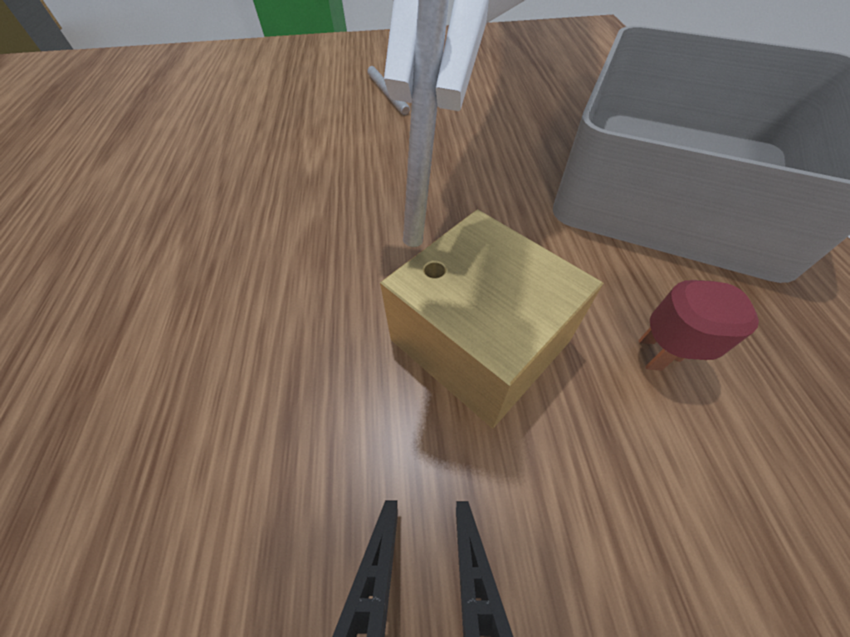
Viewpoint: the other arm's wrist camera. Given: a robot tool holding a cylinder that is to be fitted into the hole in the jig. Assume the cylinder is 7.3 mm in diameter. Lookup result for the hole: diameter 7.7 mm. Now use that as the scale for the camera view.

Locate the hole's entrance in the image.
[434, 269]
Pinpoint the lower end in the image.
[412, 242]
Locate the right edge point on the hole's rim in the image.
[445, 269]
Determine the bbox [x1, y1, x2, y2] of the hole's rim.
[424, 261, 445, 277]
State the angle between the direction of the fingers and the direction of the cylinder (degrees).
43°
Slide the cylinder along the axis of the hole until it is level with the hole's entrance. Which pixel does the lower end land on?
[413, 249]
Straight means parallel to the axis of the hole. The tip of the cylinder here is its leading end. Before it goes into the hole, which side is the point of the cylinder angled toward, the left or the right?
It's angled toward the left.
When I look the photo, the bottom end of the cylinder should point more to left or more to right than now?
right
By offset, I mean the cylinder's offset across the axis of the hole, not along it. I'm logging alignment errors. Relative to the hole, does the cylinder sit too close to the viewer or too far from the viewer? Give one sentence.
It sits too far from the viewer.
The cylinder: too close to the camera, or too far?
Too far
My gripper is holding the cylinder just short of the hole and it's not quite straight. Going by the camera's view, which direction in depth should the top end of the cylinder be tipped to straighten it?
Toward the camera
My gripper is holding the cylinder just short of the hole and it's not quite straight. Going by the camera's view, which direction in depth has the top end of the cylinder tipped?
Away from the camera
